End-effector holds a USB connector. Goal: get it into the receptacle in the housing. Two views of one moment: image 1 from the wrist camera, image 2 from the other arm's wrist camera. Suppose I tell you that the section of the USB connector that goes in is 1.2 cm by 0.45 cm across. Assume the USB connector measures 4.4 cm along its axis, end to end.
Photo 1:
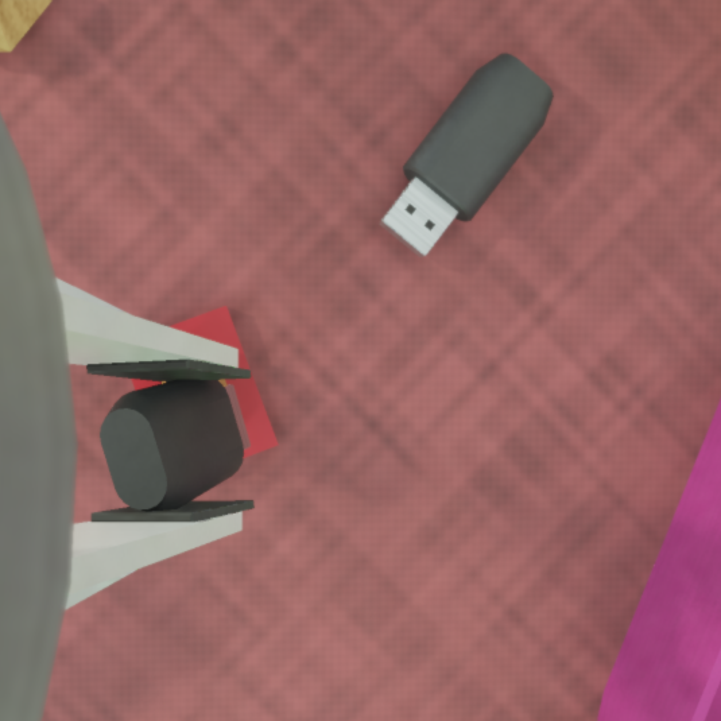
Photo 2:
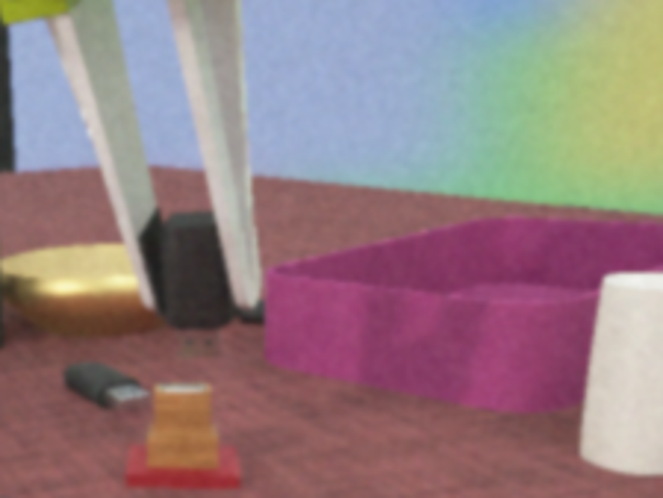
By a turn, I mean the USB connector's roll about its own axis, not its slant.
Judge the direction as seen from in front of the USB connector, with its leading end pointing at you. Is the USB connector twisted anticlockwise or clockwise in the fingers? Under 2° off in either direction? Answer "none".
clockwise
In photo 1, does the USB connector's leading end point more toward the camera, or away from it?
away
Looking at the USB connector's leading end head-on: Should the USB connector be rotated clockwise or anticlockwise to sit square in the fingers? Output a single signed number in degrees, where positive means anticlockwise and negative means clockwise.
13
